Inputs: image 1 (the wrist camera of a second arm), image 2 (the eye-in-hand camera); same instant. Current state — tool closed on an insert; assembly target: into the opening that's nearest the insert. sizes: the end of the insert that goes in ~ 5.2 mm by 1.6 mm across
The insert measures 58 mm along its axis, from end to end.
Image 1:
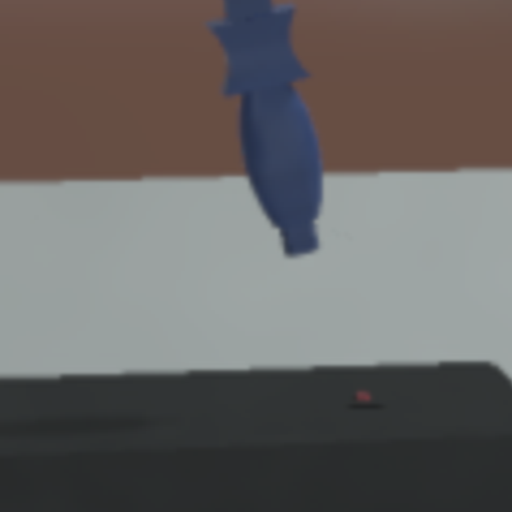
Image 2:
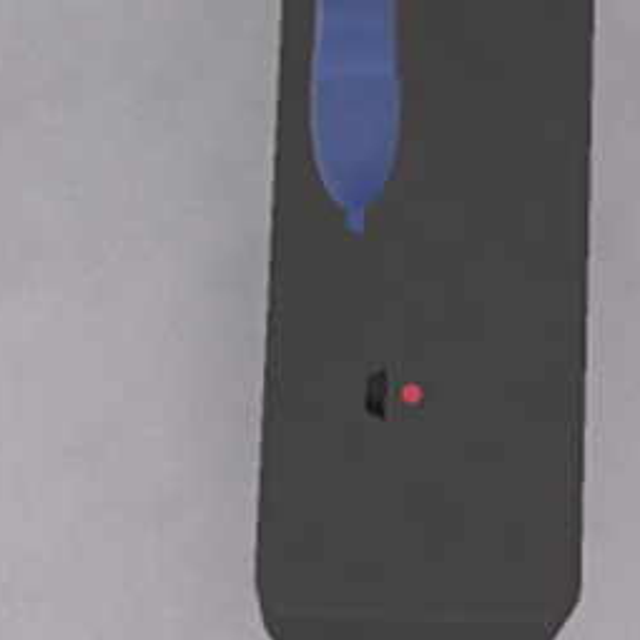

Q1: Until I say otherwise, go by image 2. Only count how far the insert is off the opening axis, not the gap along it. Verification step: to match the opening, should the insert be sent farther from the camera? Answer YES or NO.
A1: NO
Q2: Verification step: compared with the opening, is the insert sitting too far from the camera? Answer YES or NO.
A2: YES
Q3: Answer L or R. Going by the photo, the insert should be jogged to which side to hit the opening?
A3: R
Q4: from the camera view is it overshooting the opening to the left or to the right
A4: to the left
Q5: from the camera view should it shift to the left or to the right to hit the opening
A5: to the right
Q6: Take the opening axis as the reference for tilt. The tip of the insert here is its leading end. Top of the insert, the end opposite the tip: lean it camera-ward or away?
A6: Camera-ward
